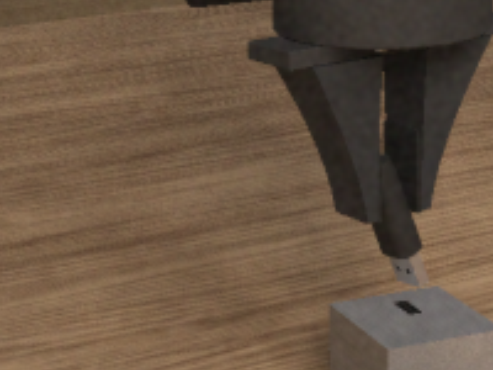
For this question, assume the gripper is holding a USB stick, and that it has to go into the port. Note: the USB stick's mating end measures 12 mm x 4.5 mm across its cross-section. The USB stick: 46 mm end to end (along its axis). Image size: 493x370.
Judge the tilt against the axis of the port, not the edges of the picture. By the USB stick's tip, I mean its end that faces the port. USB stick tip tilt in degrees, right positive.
17

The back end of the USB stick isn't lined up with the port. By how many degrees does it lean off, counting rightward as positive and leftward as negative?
-17°

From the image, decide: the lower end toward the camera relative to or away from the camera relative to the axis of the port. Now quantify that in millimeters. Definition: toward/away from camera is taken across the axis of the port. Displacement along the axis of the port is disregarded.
Unclear from this view: somewhere between 12 mm toward and 2 mm toward. A closer look or another angle would help.

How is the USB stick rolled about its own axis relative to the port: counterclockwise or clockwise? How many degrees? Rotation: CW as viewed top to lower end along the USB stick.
Unclear from this view: probably between 8° clockwise and 24° counterclockwise. I'd look again from closer, or from another side.

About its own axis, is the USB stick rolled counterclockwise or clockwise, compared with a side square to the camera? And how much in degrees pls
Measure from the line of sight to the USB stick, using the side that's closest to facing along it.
Hard to tell from this view: somewhere between 15° counterclockwise and 47° counterclockwise. I'd look again from closer, or from another side.
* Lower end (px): [413, 281]
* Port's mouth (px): [407, 307]
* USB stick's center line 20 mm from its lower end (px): [394, 229]
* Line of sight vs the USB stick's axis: 63°
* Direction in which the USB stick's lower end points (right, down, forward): [0.34, 0.89, 0.29]
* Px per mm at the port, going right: 3.0

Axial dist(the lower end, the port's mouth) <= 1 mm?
No
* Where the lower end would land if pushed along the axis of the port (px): [413, 311]
